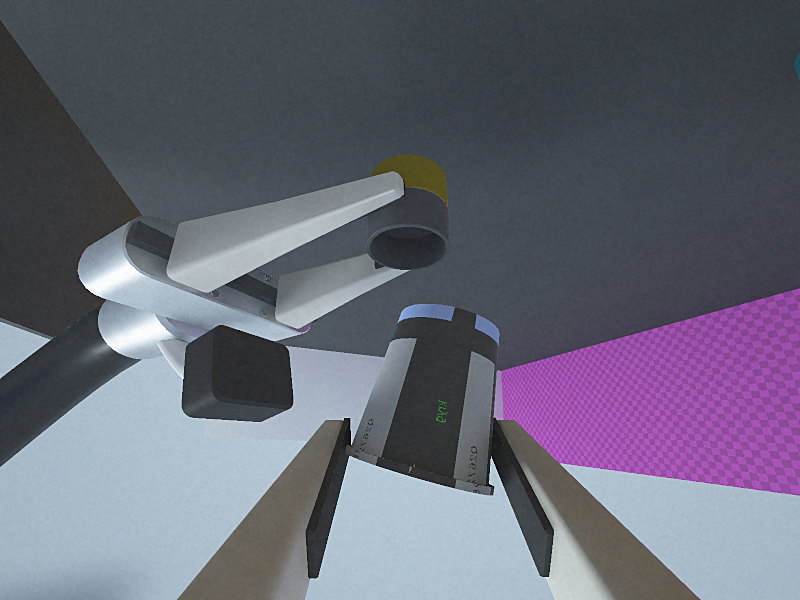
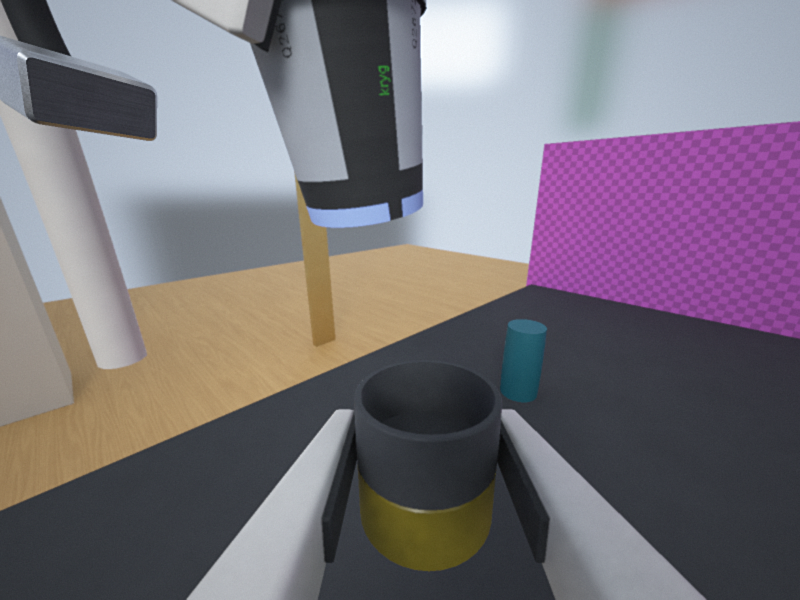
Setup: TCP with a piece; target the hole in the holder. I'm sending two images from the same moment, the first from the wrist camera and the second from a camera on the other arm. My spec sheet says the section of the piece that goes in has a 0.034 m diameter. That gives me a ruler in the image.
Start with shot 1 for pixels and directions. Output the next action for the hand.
Tilt the piece's back end 14.4° right, pivoting on its leading end. Move the piece 15.5 mm left and 26.0 mm to the far side. Then push it straight in.
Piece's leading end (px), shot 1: (448, 326)
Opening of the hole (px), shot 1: (408, 250)
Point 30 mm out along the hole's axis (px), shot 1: (408, 308)
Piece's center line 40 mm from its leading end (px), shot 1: (421, 448)
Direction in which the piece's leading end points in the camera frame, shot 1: [0.25, -0.89, 0.37]
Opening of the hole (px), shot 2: (427, 391)
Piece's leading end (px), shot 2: (367, 210)
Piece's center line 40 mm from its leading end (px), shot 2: (339, 45)
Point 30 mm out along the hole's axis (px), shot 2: (429, 284)
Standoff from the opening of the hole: 47.5 mm
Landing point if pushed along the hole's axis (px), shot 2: (372, 353)
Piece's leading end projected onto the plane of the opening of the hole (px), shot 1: (443, 213)
